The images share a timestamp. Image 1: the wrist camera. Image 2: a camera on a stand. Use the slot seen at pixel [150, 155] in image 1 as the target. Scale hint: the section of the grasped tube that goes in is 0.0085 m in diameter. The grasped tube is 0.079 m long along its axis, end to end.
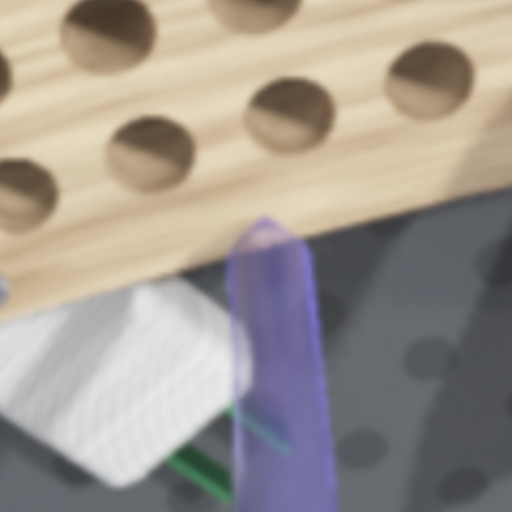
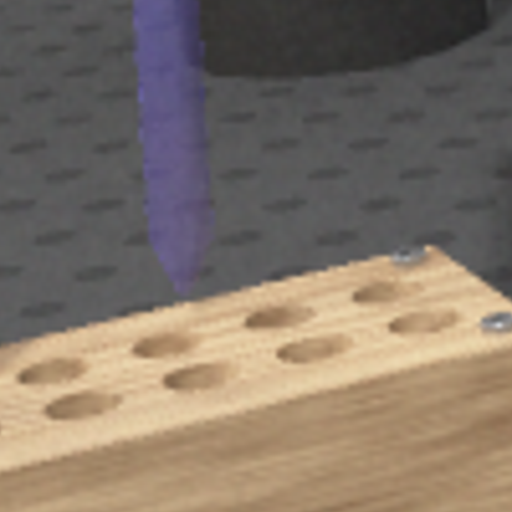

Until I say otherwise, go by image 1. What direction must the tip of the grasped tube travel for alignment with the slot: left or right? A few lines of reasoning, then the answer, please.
Tip at [266, 224], slot at [150, 155]
Gap along the axis ≈ 3.4 mm
Pushed straight in, it lands at [261, 208]
Its miss has a component of 97.8 px right
Scale that way ≈ 9.3 px/mm
Offset = 97.8 / 9.3 = 10.5 mm
Answer: Left
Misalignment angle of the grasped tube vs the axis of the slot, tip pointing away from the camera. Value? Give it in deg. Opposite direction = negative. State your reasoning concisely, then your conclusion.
If it were straight, the grasped tube would be seen about 33° from end-on
It's seen about 31° from end-on
Its back end leans 33 - 31 = 2° toward the camera, so its tip points away from the camera
Answer: +2
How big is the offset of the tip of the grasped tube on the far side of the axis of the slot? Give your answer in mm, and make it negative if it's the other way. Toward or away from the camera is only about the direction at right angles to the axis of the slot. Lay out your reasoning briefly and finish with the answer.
Image 1: tip at [266, 224], slot at [150, 155]
Image 2: tip at [184, 290], slot at [279, 318]
Let g be the gap along the axis, d the offset away from image 1's camera, and s the offset to the right in image 1
s ≈ 10.5 mm
In image 1 it looks 9.3 mm out along the axis: 0.5 g + 0.86 d - 0.05 s = 9.3
In image 2 it looks 5.6 mm out along the axis: 0.95 g + 0.31 d - 0.05 s = 5.6
Solving: g = 3.4 mm, d = 9.5 mm
Answer: +9.5
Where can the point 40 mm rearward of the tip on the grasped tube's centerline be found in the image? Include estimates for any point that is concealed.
[283, 460]
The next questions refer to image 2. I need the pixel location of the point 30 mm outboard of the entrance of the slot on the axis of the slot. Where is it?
[245, 102]
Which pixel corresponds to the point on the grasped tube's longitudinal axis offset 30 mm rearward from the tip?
[170, 75]
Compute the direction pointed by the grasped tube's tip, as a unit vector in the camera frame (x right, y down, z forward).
[0.00, 0.94, 0.33]
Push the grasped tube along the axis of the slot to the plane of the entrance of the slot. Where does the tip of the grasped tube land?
[188, 314]
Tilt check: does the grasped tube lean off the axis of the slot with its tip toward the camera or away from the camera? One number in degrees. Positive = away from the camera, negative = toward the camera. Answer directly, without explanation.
+1
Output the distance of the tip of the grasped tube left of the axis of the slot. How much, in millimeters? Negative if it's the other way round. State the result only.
+11.9
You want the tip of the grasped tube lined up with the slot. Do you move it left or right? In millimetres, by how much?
Right, 11.9 mm
